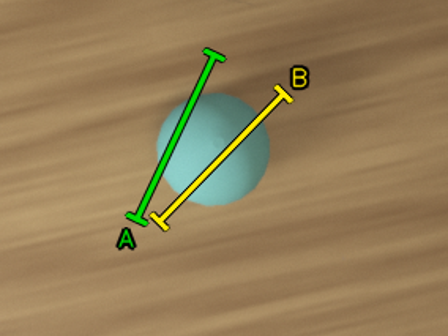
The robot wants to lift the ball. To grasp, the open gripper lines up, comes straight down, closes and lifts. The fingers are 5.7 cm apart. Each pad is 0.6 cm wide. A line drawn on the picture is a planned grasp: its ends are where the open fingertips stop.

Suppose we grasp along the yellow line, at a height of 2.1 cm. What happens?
It's held firmly, and lifts cleanly.
